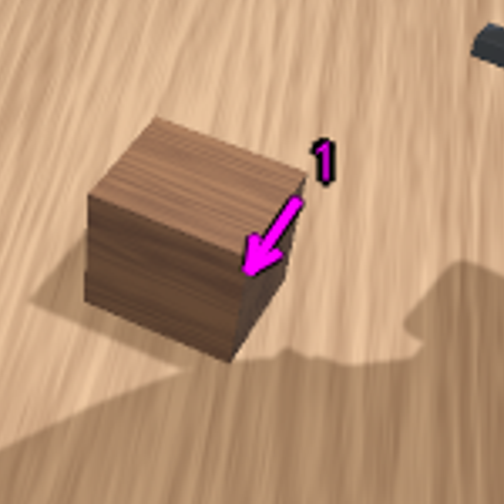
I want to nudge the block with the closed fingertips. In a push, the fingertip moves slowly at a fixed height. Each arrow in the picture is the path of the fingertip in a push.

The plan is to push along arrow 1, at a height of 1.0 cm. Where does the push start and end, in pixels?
From [296, 201] to [250, 268]

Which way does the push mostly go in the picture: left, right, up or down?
down

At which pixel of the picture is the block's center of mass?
[192, 238]

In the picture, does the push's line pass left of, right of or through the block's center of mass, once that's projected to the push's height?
Right of it

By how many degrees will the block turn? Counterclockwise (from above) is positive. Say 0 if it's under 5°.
-12
